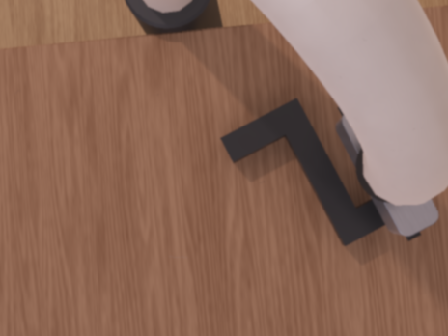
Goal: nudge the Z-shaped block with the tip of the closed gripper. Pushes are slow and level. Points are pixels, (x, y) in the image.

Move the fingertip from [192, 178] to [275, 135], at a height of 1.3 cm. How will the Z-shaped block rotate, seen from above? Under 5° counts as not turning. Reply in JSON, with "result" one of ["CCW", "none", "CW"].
{"result": "CW"}
